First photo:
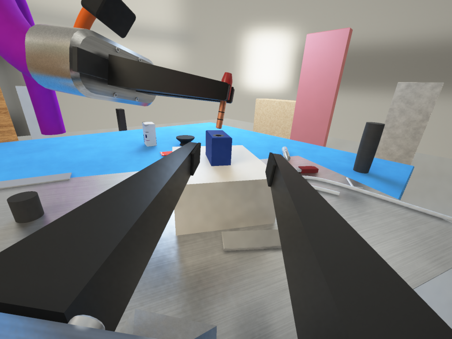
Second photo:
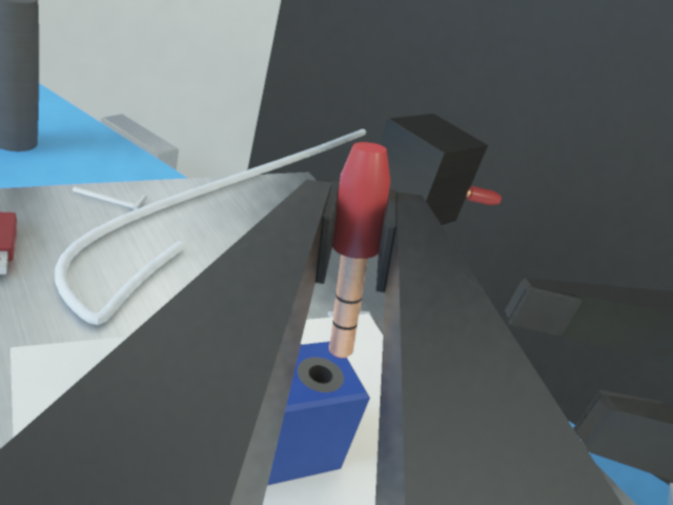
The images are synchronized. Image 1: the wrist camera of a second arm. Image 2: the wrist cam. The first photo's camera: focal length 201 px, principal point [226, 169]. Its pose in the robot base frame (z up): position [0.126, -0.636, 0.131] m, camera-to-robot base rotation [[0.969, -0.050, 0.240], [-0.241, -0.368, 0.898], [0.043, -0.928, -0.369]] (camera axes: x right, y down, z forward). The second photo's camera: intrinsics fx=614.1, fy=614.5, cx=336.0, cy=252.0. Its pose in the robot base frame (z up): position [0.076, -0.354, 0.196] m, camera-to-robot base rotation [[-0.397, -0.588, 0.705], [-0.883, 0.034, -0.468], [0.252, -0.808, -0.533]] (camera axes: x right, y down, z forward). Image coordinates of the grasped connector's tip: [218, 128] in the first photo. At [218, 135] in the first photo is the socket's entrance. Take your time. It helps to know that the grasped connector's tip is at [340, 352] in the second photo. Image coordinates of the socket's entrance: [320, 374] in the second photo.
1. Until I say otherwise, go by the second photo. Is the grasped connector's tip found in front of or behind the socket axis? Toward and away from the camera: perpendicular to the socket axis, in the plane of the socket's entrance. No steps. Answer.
Behind
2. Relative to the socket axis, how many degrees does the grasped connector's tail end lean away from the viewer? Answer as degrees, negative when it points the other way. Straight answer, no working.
5
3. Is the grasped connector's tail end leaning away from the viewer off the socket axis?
Yes
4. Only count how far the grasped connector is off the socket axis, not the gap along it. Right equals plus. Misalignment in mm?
3.1 mm
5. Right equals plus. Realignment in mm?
-3.1 mm
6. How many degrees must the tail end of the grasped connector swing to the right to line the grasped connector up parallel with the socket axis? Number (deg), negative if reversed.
9
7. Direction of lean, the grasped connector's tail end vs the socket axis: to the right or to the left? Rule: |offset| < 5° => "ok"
Left
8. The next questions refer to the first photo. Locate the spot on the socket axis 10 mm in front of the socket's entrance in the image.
[218, 126]
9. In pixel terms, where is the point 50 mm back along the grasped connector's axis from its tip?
[227, 78]
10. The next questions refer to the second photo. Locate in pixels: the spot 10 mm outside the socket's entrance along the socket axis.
[330, 346]
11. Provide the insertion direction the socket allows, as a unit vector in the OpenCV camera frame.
[-0.25, 0.81, 0.53]
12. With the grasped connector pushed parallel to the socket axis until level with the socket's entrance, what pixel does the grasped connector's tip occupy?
[333, 374]
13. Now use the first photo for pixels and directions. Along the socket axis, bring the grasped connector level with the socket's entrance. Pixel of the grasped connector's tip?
[218, 136]
